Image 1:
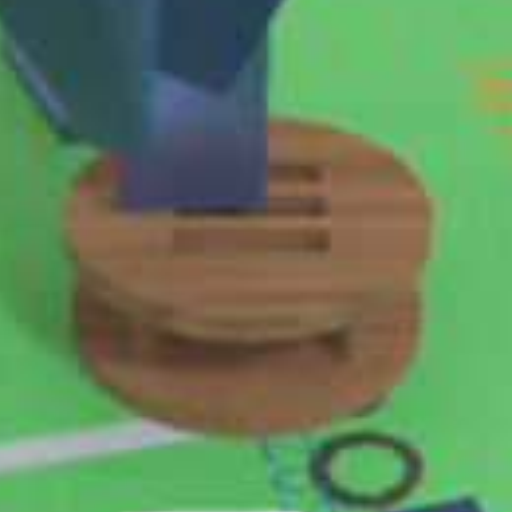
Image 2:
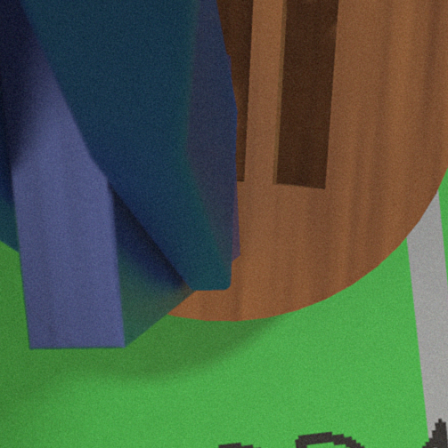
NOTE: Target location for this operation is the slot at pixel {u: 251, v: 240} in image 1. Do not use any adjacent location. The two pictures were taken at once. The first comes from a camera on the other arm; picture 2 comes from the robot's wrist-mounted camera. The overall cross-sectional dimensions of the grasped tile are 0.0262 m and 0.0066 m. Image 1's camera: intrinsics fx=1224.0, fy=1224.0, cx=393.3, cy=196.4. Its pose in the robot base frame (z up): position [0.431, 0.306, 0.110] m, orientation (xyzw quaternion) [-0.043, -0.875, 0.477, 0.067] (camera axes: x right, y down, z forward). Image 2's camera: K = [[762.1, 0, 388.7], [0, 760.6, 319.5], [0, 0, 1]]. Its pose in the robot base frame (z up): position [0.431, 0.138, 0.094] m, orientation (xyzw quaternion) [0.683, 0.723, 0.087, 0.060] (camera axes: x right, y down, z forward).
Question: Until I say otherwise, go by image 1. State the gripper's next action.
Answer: Turn the grasped tile 5.6° clockwise, as seen from its back end. Shift the grasped tile 10.6 mm to the right and 12.0 mm nearer to the camera. Then guide it straight in.
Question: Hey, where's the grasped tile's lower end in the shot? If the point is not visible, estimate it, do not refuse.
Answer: [191, 200]
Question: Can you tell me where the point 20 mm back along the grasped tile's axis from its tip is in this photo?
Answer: [189, 102]
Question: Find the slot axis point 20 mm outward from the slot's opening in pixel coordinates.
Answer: [253, 140]
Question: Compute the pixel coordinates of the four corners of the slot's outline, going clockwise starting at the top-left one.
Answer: [174, 228], [327, 228], [329, 252], [172, 252]
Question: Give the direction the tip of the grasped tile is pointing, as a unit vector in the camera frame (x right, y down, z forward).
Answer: [-0.08, 0.84, 0.54]
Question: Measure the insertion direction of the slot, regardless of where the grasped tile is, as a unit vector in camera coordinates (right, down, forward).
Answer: [-0.08, 0.84, 0.54]
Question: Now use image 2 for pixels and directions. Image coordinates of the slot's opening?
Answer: [305, 85]
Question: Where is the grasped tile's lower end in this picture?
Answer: [211, 158]
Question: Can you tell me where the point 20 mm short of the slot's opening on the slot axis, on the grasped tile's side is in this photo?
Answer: [291, 68]
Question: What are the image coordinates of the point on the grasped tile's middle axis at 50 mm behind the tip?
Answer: [75, 159]
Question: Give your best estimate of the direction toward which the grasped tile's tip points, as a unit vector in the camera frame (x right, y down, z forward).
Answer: [-0.04, -0.21, 0.98]
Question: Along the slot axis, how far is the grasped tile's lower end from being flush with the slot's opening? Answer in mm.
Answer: 0.6 mm
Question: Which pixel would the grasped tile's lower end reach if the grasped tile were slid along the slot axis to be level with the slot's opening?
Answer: [211, 158]
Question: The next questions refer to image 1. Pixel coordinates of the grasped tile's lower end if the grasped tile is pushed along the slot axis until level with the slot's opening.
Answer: [191, 202]
